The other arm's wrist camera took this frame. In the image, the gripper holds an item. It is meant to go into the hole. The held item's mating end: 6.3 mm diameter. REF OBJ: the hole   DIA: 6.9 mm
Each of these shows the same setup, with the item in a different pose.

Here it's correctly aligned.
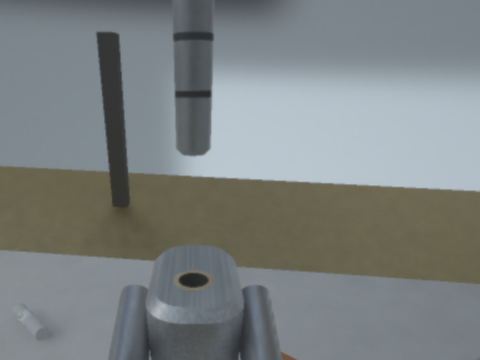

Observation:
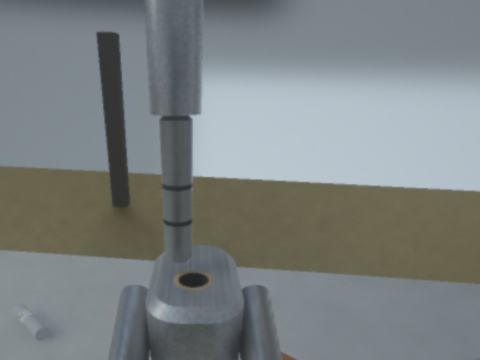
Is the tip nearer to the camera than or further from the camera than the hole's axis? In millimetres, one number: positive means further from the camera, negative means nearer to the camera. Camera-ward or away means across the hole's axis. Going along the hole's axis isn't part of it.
5.1
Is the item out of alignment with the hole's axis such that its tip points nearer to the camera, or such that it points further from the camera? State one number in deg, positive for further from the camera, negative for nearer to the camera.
0
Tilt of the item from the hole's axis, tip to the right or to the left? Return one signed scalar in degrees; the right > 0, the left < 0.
0
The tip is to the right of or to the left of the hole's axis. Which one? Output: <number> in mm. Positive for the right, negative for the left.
-3.4

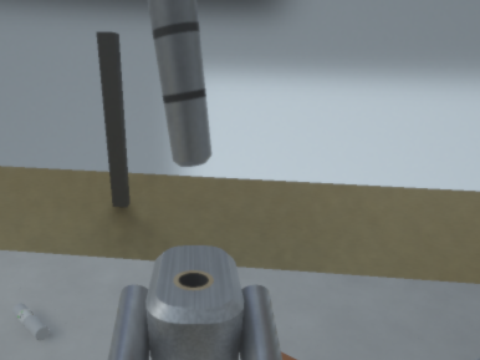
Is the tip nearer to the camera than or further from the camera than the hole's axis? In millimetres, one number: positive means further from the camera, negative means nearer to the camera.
-9.1
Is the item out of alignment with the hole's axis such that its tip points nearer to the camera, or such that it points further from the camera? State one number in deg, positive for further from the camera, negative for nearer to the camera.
0
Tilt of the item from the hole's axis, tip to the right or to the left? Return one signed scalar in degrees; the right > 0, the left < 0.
8
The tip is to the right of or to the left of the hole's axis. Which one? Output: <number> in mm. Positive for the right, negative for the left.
-0.1

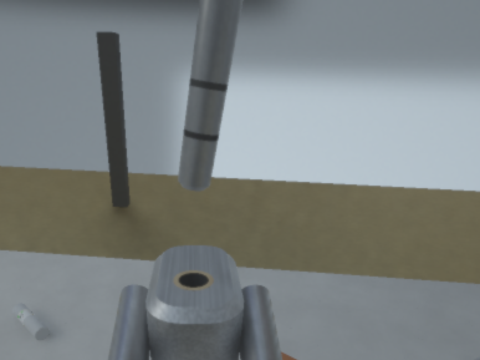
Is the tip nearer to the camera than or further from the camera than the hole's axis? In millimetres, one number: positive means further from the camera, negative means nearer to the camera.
0.0
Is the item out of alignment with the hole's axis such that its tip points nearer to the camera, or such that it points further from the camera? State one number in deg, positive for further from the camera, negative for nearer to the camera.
2
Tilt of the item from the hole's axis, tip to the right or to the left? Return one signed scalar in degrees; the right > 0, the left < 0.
-9
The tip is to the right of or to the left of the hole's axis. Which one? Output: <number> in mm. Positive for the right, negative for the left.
0.0

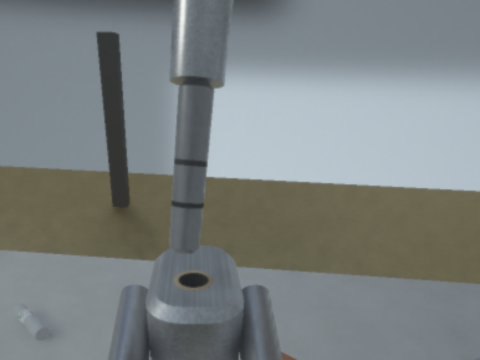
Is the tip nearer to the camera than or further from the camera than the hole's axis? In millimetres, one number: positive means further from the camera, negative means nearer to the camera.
-2.6
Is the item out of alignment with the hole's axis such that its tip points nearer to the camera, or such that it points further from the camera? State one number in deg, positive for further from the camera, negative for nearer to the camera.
-11
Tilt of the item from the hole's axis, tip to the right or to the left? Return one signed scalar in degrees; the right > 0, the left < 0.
-5
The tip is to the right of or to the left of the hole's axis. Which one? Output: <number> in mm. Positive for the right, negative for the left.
-2.0

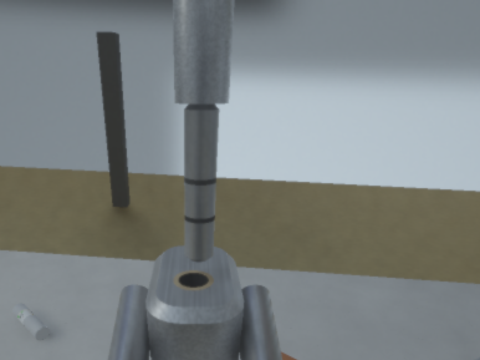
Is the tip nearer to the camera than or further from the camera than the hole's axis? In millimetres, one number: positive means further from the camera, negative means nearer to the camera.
1.8
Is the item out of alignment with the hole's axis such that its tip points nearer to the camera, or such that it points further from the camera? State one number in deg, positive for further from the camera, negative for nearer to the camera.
-1
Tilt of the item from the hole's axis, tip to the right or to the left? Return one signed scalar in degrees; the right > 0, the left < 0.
-1
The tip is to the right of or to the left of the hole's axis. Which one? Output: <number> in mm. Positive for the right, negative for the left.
1.2

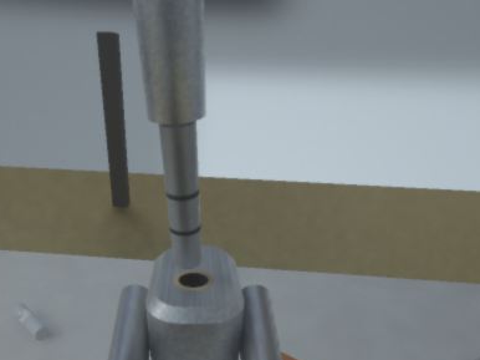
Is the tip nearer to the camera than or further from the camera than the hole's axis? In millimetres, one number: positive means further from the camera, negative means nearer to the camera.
1.0
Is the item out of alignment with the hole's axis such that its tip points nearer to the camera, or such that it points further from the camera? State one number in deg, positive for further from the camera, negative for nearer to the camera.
10
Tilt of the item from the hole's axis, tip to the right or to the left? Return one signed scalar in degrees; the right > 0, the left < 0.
3
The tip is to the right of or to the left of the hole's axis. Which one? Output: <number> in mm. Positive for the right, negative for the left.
-1.2

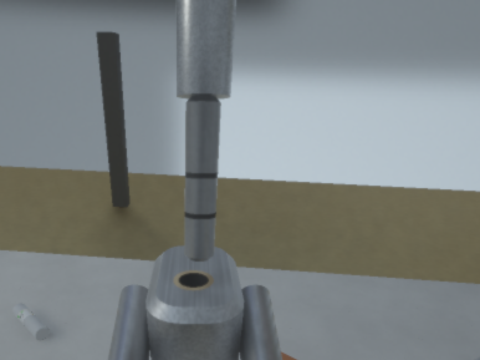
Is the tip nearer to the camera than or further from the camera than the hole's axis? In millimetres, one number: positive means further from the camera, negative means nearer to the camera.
-1.0
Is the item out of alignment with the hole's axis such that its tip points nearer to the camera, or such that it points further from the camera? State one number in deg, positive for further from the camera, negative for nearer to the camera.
-7
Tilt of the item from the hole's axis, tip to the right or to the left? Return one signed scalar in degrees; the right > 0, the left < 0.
-1
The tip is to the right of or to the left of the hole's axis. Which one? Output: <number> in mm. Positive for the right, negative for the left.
1.2
